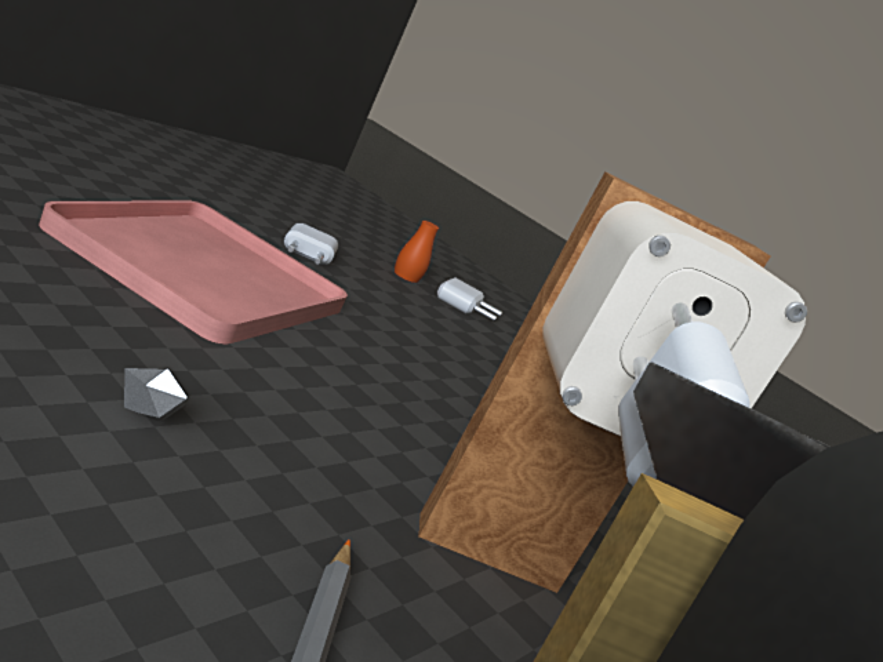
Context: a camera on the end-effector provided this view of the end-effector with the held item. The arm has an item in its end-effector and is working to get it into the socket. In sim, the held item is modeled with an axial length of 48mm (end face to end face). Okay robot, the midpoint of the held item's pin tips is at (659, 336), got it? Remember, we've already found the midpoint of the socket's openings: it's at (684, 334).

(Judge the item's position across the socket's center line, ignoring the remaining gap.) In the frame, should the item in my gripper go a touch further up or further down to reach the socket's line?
down
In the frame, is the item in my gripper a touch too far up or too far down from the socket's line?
up
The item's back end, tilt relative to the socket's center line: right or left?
left
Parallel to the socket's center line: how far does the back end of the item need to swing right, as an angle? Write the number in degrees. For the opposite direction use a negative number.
6
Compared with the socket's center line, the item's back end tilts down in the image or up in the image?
down
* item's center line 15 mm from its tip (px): (667, 366)
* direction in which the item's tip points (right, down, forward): [0.11, -0.51, 0.85]
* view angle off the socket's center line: 26°
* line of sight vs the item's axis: 32°
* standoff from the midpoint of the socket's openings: 10.6 mm
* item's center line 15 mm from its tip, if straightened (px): (674, 356)
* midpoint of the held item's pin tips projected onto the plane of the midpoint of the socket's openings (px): (650, 323)
